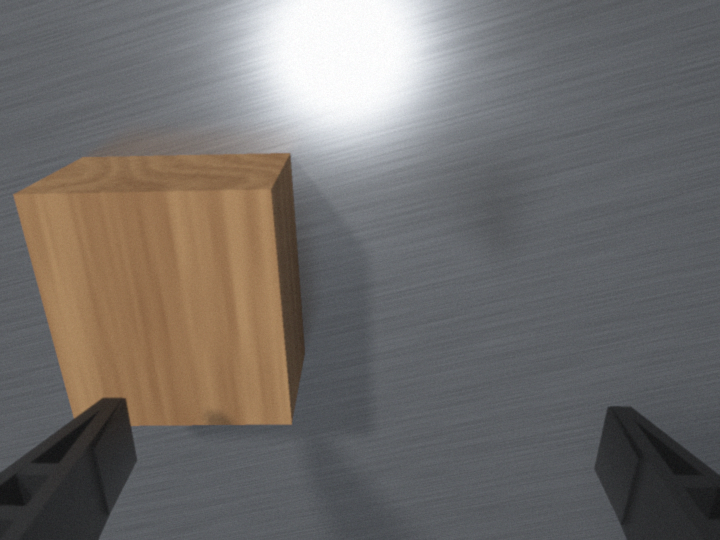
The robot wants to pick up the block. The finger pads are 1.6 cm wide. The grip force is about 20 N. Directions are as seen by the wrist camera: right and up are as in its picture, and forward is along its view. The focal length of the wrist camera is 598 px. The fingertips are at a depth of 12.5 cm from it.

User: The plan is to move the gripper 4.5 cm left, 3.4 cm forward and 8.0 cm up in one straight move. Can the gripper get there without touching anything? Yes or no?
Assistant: No

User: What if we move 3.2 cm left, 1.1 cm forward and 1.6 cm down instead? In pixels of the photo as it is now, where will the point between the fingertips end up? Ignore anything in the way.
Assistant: (225, 489)
